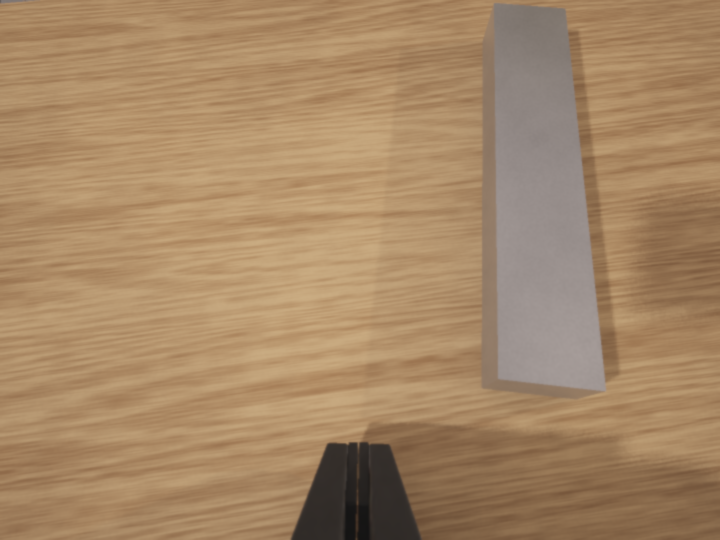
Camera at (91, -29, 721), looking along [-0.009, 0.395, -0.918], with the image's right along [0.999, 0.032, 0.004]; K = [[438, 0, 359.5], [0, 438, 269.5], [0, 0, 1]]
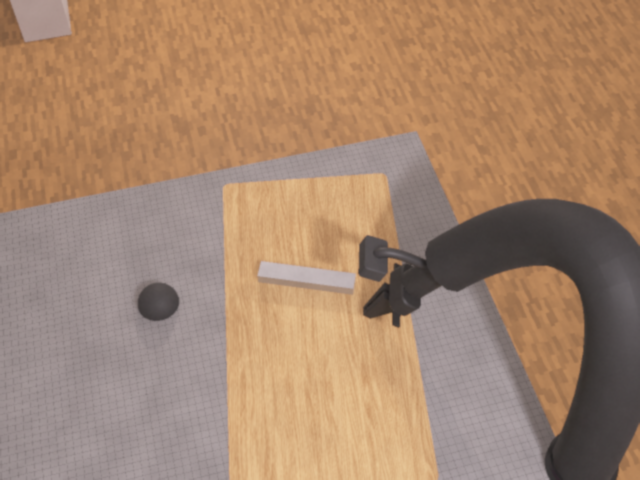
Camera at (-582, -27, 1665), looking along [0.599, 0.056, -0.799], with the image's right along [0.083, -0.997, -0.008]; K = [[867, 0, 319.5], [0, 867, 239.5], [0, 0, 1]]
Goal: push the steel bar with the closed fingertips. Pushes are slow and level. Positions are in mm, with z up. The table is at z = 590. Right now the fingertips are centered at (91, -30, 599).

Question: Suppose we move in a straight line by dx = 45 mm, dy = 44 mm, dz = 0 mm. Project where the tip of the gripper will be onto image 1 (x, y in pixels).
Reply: (516, 306)

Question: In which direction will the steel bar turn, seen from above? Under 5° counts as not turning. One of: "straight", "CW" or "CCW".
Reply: CCW
